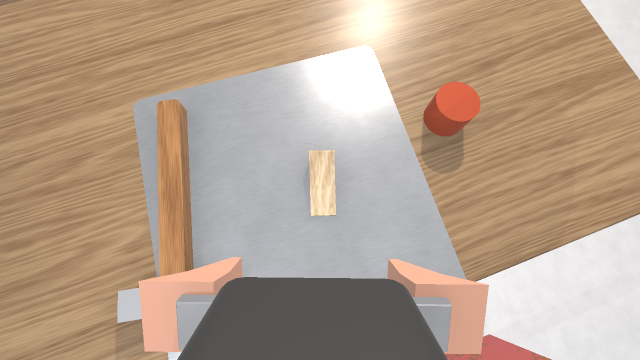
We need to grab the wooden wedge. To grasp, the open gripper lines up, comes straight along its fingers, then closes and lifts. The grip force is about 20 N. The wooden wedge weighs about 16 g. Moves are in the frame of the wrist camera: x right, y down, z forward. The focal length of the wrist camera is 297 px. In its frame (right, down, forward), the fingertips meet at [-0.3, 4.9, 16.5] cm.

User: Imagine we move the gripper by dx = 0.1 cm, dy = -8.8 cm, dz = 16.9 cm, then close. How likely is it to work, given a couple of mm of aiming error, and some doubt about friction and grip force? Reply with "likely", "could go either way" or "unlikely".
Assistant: could go either way

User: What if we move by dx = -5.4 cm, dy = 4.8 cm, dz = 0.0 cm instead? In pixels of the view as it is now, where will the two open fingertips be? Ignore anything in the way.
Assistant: [145, 355] and [291, 356]

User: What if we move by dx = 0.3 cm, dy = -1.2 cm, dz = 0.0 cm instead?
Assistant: [247, 246] and [392, 248]

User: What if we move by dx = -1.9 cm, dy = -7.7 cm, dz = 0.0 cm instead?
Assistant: [207, 128] and [353, 131]

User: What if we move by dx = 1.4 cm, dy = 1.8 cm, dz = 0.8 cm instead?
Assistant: [270, 294] and [409, 296]

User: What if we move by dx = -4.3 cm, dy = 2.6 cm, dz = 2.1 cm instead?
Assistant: [181, 300] and [311, 301]

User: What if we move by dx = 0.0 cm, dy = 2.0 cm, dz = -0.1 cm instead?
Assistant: [241, 304] and [388, 305]

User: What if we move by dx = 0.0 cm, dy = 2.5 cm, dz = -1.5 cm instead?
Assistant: [234, 327] and [394, 328]

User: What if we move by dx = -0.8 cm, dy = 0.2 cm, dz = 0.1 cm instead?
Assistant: [228, 271] and [372, 273]
